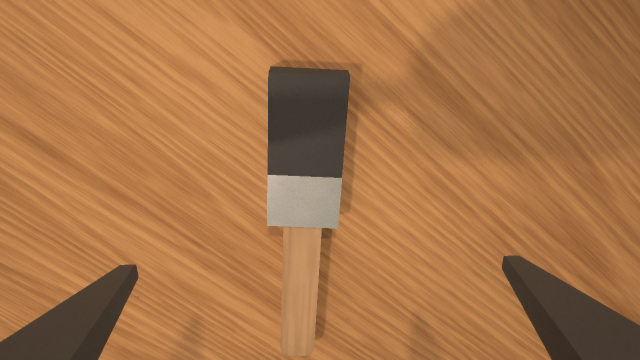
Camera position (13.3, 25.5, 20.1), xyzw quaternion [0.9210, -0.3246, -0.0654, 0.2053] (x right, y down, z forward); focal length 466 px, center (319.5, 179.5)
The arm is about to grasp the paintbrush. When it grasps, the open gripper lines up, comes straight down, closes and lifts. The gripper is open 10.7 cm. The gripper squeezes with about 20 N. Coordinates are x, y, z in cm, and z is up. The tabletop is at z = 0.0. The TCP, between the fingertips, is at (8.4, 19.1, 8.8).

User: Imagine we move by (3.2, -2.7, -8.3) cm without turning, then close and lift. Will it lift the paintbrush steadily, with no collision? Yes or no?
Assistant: No

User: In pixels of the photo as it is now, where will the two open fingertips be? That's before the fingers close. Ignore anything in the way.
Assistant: (293, 163) and (527, 157)

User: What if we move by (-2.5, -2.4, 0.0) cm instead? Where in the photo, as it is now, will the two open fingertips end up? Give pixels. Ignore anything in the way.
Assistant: (141, 358) and (471, 350)

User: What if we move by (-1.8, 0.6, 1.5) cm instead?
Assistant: (55, 325) and (454, 315)

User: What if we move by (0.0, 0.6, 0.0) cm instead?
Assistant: (122, 257) and (492, 248)

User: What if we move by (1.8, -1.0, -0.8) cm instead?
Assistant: (209, 244) and (559, 236)

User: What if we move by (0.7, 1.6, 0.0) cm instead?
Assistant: (110, 219) and (496, 211)

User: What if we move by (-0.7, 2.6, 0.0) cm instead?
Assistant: (48, 224) and (433, 215)

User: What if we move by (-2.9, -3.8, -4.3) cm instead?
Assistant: (193, 304) and (448, 298)
